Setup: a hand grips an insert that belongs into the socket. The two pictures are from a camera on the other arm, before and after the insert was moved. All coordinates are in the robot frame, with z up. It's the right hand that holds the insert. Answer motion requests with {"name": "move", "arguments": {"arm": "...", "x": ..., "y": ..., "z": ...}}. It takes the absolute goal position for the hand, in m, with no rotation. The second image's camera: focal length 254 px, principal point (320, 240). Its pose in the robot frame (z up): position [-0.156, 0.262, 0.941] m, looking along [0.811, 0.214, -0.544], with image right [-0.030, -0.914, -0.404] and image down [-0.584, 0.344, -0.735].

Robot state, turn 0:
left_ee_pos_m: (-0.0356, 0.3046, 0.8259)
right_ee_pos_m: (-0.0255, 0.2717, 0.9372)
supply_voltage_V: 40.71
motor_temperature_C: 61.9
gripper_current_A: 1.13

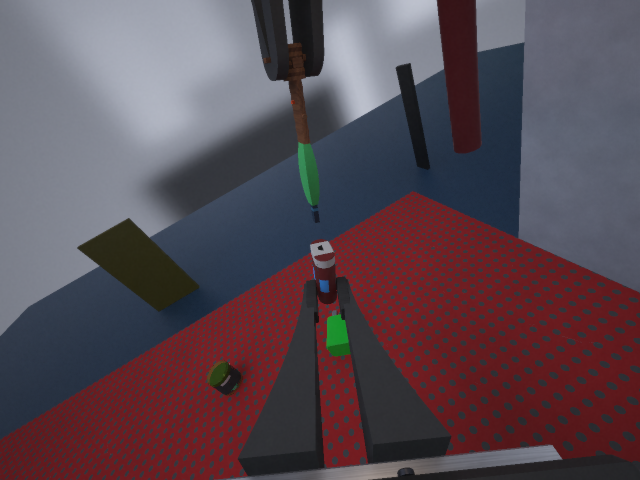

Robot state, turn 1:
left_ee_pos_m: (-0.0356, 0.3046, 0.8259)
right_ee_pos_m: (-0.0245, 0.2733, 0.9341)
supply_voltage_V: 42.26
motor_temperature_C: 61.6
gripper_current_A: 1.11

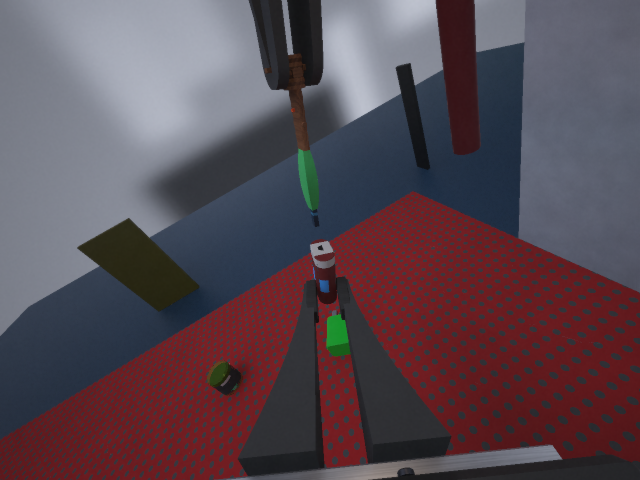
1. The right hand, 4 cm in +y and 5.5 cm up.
{"name": "move", "arguments": {"arm": "right", "x": -0.0245, "y": 0.3133, "z": 0.9891}}
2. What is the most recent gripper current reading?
1.11 A
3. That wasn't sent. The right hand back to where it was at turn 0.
{"name": "move", "arguments": {"arm": "right", "x": -0.0255, "y": 0.2717, "z": 0.9372}}
